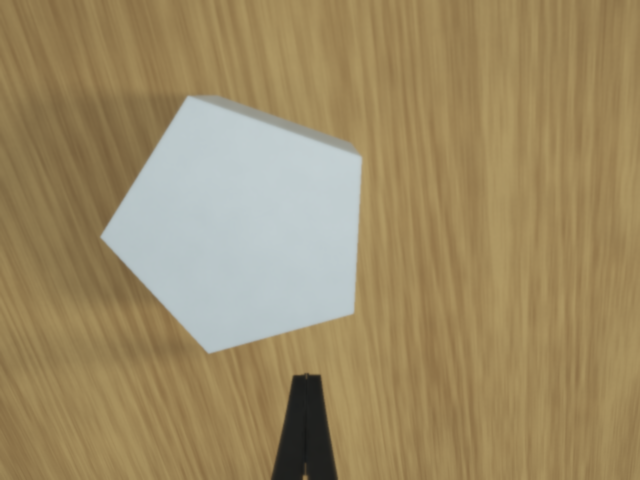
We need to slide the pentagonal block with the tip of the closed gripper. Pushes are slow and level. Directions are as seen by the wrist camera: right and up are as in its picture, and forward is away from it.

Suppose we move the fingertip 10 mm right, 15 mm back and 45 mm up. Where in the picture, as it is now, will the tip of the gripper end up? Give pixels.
(341, 245)

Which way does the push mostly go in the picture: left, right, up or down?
up

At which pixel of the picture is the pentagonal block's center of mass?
(251, 221)

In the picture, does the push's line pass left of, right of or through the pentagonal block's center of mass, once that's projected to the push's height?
Right of it

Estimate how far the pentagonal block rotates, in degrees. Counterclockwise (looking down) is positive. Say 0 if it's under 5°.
27

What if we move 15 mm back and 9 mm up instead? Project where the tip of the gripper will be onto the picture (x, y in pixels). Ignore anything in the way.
(305, 367)
